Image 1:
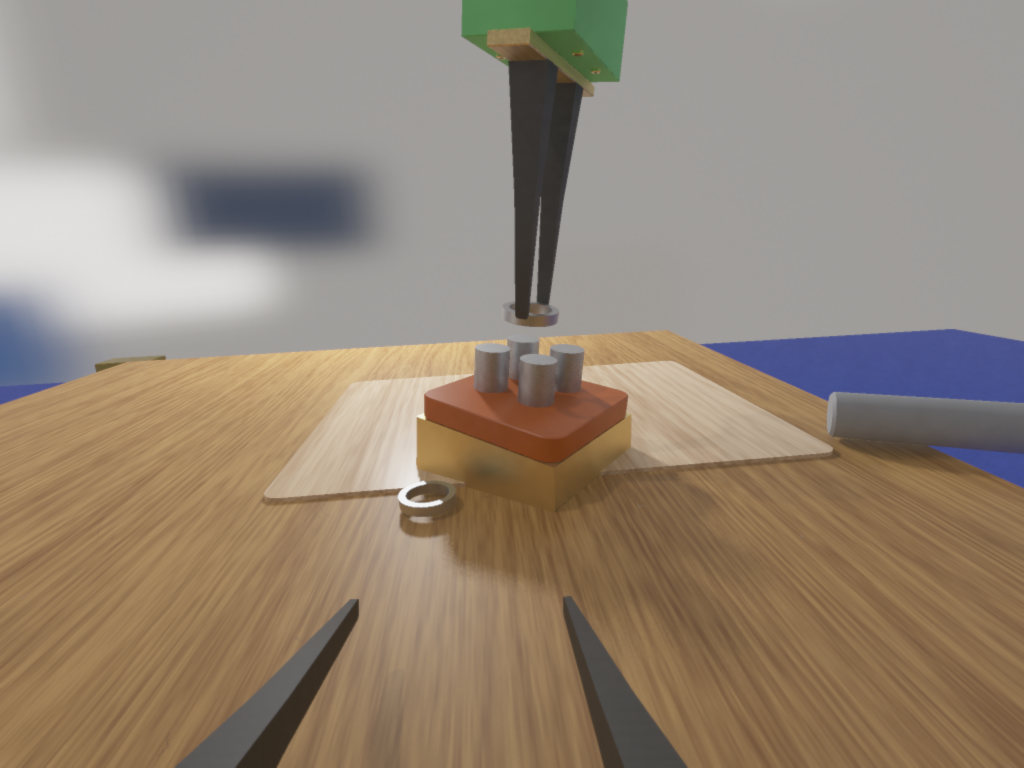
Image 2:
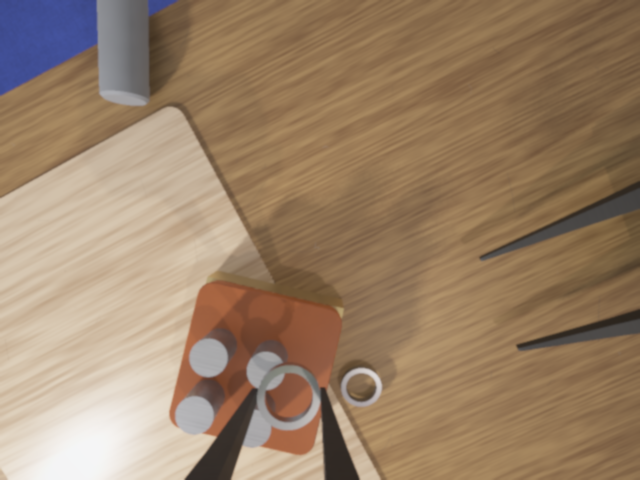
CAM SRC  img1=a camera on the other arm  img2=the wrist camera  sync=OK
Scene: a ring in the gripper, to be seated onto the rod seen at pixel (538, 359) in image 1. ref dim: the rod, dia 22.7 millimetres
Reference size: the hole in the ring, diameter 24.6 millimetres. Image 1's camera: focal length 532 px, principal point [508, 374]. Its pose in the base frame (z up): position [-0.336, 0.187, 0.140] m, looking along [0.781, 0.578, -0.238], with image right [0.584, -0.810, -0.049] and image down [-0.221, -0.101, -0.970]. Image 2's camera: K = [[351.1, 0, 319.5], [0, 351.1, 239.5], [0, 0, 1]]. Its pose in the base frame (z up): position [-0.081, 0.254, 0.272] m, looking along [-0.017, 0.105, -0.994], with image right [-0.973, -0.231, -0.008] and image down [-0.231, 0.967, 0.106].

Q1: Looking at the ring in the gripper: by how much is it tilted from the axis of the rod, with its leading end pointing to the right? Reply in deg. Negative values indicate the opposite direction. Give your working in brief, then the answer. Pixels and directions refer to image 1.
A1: Leading end at [529, 319]
10 mm back along its center line: [531, 301]
If it were straight, that would be at [531, 301]
The difference has a component of 0.5 px to the right
At about 1.78 px/mm, that's 0.5 / 1.78 = 0.3 mm
Its rear end leans asin(0.3 / 10) = 2° that way, so its leading end points to the left
Answer: -2
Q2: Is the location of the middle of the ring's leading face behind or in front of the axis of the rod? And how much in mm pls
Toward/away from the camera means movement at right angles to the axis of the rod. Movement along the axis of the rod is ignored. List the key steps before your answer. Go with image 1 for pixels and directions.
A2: Image 1: leading end at [529, 319], rod at [538, 359]
Image 2: leading end at [289, 392], rod at [265, 370]
Let g be the gap along the axis, d the offset away from image 1's camera, and s the offset to the right in image 1
s ≈ -6.9 mm
In image 1 it looks 22.3 mm out along the axis: 0.96 g + 0.28 d = 22.3
In image 2 it looks 15.5 mm across the axis (right is positive): -0.77 d - 0.63 s = 15.5
Solving: g = 27.5 mm, d = -14.5 mm
Answer: 14.5 mm in front
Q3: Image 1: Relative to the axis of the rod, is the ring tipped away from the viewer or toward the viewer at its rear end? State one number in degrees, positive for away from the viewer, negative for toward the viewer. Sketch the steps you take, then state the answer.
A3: If it were straight, the ring would be seen about 78° from end-on
It's seen about 75° from end-on
Its rear end leans 78 - 75 = 3° toward the viewer, so its leading end points away from the viewer
Answer: -3
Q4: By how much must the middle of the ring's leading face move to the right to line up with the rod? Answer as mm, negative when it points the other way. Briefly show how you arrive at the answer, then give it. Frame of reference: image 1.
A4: Leading end at [529, 319], rod at [538, 359]
Gap along the axis ≈ 27.5 mm
Pushed straight on, it lands at [526, 365]
Its miss has a component of 11.6 px to the left
Scale that way ≈ 1.68 px/mm
Offset = 11.6 / 1.68 = 6.9 mm
Answer: 6.9
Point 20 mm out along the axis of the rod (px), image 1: [541, 327]
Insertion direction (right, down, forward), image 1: [-0.06, 0.95, 0.31]
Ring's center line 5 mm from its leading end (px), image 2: [288, 396]
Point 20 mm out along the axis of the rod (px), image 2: [260, 383]
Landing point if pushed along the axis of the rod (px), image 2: [292, 373]
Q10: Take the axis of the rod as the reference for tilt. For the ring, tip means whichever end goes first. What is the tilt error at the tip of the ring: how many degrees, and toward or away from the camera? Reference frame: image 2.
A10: 3° away from the camera
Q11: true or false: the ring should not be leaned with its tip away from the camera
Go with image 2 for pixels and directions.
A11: true
